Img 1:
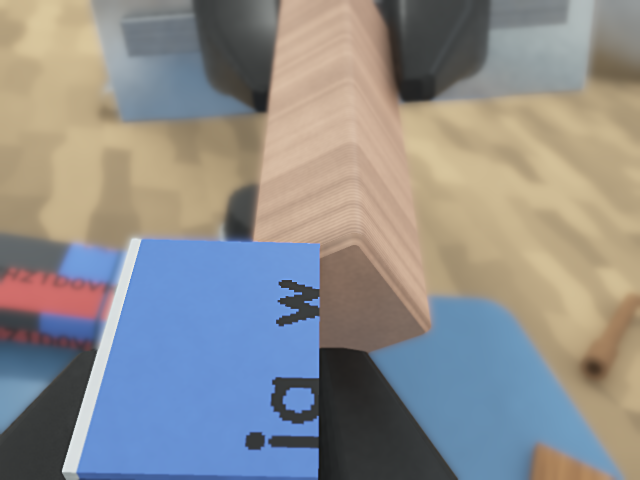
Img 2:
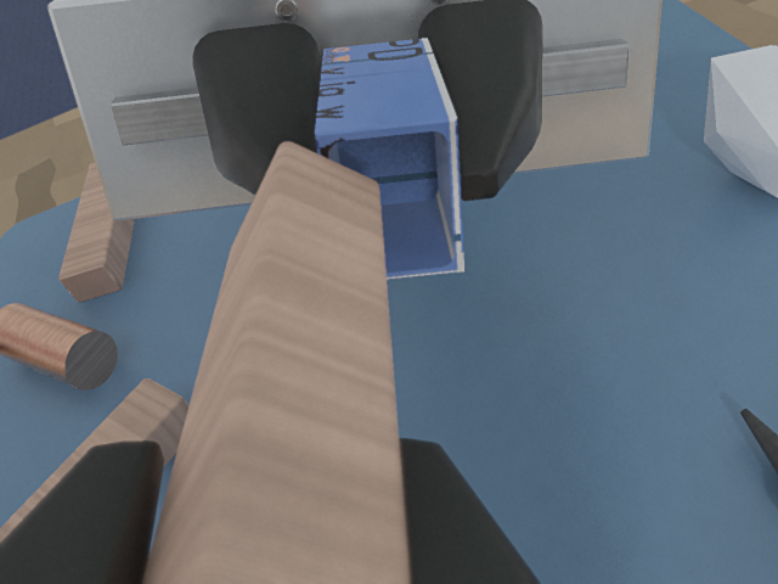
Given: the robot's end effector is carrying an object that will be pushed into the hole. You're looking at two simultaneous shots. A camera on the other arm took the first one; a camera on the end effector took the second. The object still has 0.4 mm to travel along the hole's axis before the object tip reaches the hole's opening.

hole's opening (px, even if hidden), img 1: (233, 310)
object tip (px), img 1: (343, 310)
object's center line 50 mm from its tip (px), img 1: (338, 101)
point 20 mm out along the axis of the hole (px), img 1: (246, 206)
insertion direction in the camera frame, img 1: [0.00, 0.71, -0.70]
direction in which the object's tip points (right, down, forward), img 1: [-0.01, 0.70, -0.72]
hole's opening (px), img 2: (394, 207)
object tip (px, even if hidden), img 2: (304, 217)
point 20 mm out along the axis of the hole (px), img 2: (401, 269)
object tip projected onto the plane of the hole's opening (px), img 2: (304, 216)
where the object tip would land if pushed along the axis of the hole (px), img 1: (343, 313)
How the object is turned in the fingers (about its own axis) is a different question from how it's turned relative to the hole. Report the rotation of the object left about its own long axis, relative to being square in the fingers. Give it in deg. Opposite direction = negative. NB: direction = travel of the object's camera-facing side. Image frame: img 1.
26.0
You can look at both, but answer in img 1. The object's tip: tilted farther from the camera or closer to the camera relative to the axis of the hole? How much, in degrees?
closer, 1.2°
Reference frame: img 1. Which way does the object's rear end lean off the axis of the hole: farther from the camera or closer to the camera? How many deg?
farther, 1.2°
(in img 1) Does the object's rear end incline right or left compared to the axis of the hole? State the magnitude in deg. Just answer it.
right, 0.3°
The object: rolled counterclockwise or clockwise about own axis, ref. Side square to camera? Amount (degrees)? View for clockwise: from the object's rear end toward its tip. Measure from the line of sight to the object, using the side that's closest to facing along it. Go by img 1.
clockwise, 28.5°
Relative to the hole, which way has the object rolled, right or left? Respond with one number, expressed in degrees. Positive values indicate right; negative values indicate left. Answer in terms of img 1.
-33.0
